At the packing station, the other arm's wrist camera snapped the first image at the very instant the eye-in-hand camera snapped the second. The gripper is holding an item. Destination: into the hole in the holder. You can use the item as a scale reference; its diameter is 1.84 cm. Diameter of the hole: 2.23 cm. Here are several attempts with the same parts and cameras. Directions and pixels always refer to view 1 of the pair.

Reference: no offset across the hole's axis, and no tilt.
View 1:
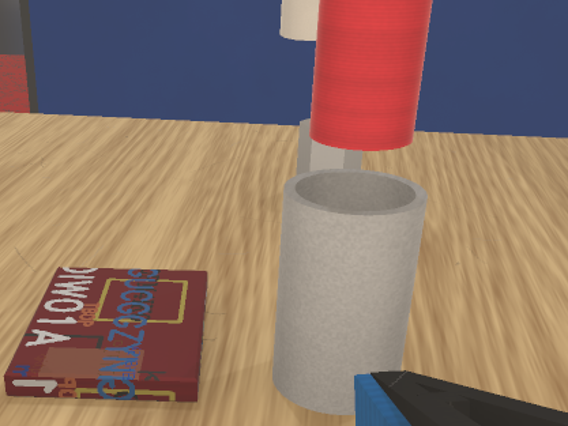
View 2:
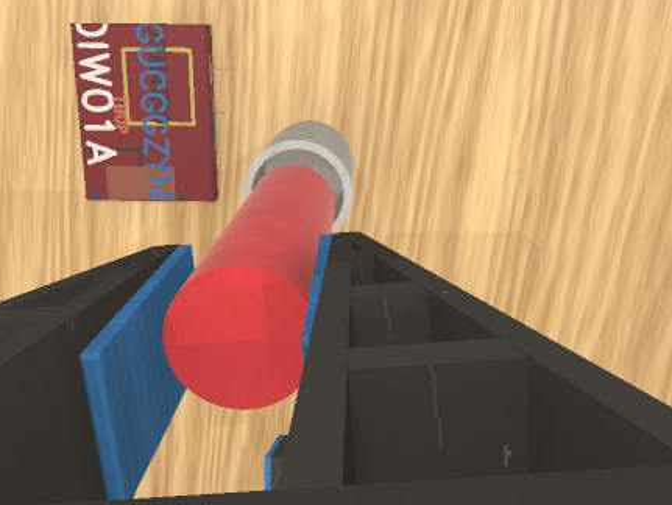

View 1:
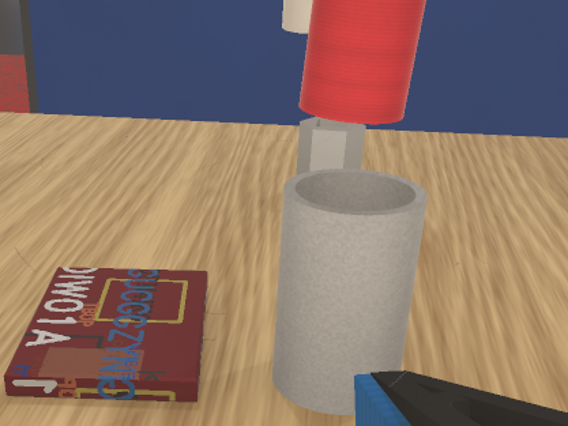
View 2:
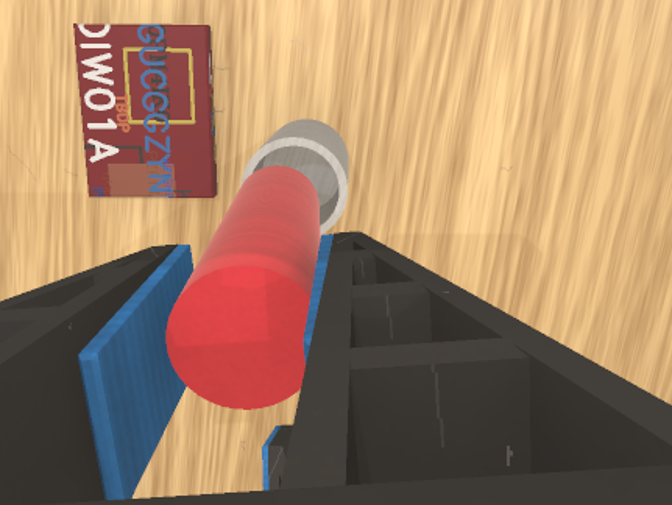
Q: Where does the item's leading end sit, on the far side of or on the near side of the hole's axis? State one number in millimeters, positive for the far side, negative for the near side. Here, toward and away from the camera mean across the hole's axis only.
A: -0.6
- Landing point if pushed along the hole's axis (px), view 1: [342, 190]
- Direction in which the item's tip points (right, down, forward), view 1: [-0.06, 0.87, 0.48]
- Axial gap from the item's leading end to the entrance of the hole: 14.8 mm

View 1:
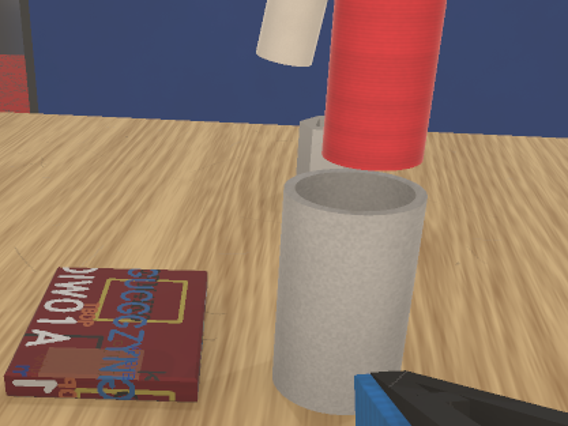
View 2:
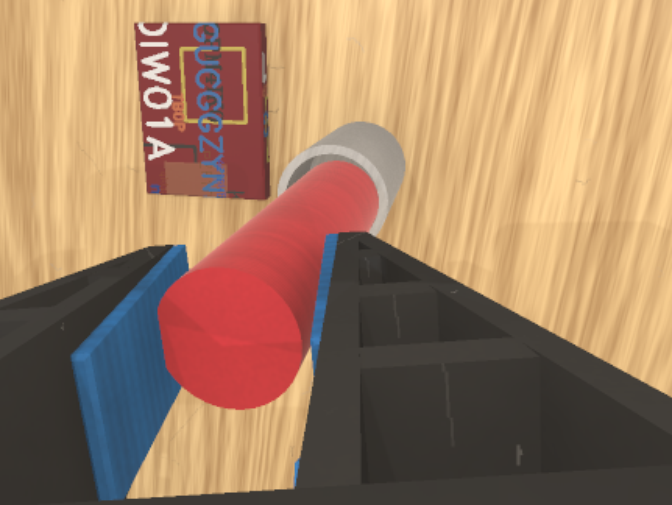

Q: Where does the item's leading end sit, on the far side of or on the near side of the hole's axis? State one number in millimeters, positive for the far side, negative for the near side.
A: 2.1
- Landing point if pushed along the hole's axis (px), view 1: [368, 187]
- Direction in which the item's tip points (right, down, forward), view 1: [0.00, 0.88, 0.48]
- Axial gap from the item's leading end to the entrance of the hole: 6.1 mm

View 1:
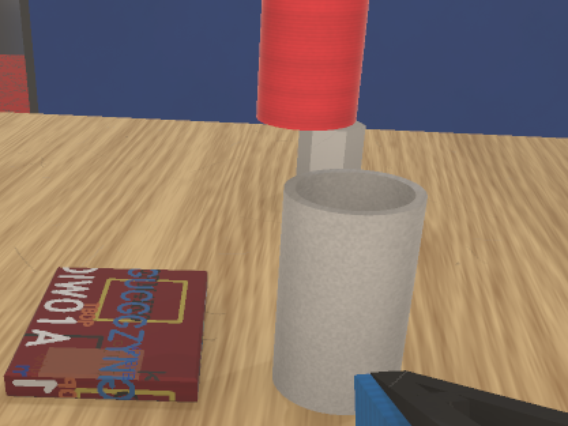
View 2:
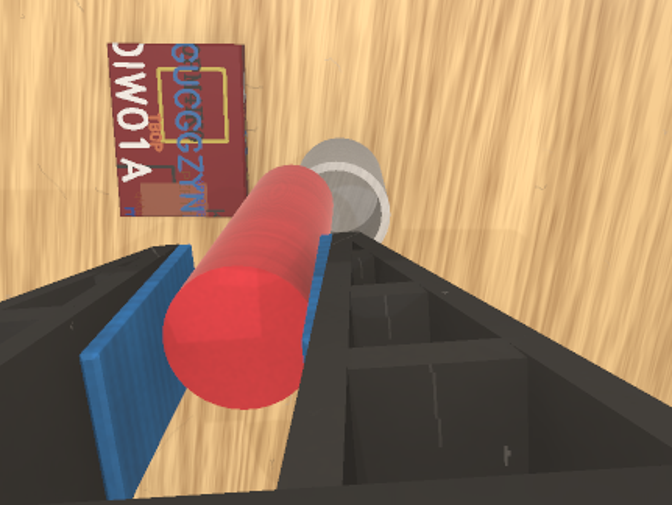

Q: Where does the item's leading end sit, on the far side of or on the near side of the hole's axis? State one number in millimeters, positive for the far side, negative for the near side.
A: 4.2
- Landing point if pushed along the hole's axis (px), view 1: [301, 180]
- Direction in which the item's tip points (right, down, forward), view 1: [-0.01, 0.88, 0.48]
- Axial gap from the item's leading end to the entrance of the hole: 12.0 mm
